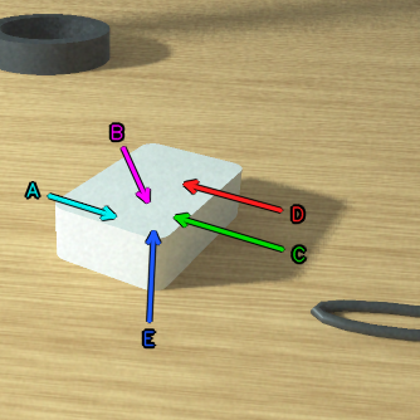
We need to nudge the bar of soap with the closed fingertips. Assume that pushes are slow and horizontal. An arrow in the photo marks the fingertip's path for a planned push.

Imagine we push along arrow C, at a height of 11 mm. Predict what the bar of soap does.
It slides along with almost no turn.
